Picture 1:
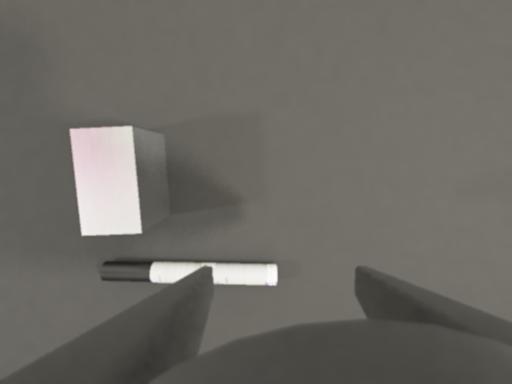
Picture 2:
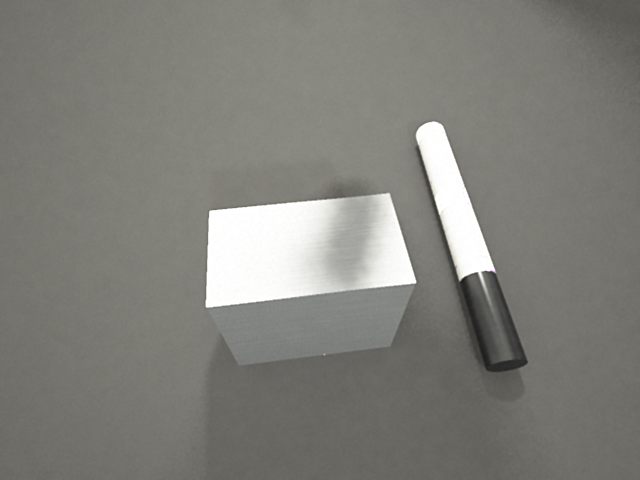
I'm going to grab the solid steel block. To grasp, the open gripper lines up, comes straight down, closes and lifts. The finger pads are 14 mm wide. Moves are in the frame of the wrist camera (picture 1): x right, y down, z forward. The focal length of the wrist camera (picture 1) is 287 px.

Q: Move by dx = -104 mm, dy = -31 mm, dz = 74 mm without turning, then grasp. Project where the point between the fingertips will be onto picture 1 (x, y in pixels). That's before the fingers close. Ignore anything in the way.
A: (121, 201)

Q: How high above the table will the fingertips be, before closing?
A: 40 mm

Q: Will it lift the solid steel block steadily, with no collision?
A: Yes

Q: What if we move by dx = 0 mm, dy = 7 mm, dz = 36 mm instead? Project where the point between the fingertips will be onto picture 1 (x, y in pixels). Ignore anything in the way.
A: (277, 273)

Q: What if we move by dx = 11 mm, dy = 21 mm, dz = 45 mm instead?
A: (294, 292)

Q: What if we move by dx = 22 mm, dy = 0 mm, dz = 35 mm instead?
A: (316, 260)
